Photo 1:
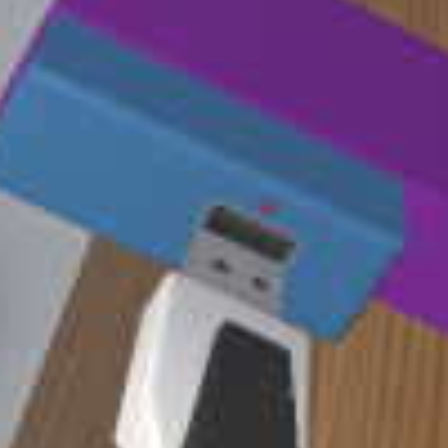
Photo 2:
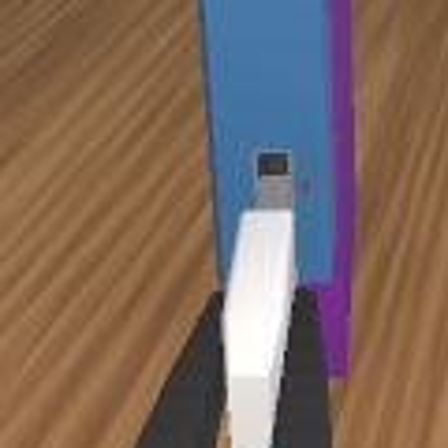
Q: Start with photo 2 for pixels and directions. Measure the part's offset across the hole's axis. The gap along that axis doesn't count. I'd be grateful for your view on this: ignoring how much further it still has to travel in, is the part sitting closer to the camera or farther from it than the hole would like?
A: closer

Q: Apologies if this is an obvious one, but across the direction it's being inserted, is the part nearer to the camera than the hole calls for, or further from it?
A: nearer

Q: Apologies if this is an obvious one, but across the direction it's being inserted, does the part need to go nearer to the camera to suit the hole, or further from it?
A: further

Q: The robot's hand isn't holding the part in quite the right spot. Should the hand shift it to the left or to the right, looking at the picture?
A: It should shift it to the left.

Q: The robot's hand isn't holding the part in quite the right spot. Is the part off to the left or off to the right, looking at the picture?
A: It's off to the right.

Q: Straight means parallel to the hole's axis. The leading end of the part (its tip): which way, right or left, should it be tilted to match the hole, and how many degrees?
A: Right, 2°

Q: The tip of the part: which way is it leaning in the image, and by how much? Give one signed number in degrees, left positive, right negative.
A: 2°
